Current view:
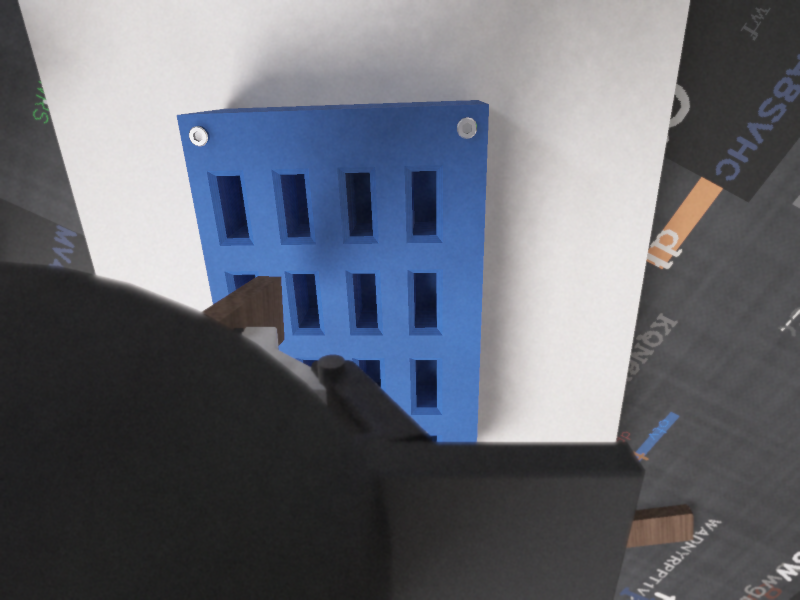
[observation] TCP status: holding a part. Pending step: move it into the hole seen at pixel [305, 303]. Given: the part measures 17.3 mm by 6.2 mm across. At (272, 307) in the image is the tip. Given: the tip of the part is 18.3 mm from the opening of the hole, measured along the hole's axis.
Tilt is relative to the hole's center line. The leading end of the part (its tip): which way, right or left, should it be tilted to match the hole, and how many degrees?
Left, 2.4°

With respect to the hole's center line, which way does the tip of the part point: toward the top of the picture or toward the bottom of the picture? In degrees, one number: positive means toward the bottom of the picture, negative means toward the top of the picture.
7.1

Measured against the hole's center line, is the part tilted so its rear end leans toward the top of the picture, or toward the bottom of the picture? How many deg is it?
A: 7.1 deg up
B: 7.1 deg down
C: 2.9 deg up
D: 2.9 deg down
A

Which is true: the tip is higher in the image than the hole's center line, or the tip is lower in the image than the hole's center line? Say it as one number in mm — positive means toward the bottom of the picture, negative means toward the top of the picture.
-6.9

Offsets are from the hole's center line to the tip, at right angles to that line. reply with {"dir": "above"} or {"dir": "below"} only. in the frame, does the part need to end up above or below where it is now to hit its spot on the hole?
{"dir": "below"}

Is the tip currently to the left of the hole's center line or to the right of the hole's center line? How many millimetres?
left, 4.0 mm

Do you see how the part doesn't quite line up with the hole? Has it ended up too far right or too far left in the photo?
It's ended up too far left.

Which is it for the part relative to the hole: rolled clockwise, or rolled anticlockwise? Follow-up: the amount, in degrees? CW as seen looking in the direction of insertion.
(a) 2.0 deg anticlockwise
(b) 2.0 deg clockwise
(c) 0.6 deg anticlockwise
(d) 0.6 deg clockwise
b

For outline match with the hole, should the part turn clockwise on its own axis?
no

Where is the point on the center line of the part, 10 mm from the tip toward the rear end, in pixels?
(258, 319)

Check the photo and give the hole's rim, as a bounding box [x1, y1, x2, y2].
[290, 276, 319, 330]

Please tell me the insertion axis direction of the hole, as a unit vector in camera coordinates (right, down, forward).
[0.06, -0.40, 0.92]

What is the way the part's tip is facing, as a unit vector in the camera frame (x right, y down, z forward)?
[0.11, -0.28, 0.95]

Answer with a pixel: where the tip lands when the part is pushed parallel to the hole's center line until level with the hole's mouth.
(290, 282)

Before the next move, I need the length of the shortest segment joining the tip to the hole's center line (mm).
8.0 mm
